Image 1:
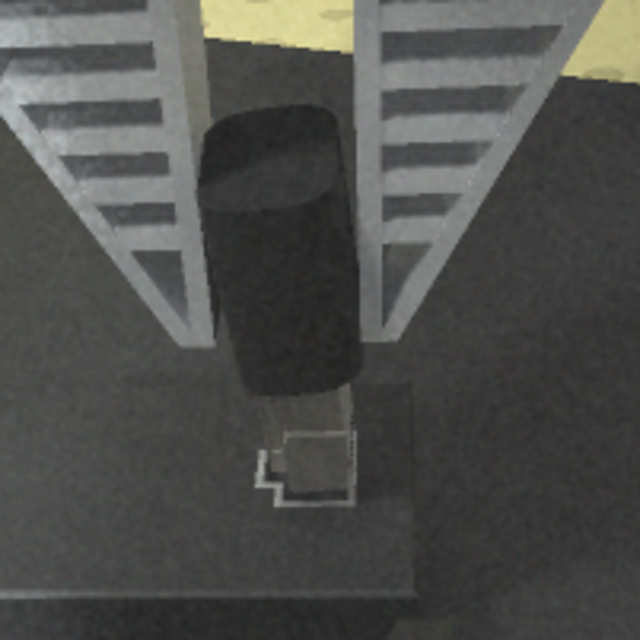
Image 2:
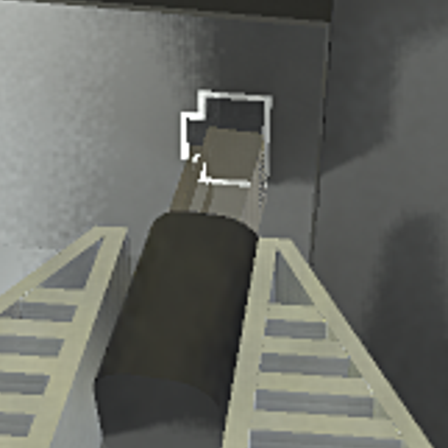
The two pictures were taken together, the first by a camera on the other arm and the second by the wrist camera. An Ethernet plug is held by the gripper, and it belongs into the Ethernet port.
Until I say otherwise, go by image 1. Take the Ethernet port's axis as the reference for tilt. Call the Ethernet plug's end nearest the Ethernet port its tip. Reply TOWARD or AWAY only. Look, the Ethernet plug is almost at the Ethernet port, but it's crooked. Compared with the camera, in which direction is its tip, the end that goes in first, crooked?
AWAY

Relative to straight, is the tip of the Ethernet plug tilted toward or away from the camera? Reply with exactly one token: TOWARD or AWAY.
AWAY

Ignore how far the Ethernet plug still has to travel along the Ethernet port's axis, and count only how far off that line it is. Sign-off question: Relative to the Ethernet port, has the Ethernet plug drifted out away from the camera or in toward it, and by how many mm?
In toward the camera, 1.5 mm

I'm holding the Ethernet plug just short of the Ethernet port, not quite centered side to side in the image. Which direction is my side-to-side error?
Rightward.

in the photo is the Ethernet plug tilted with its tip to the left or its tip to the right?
right
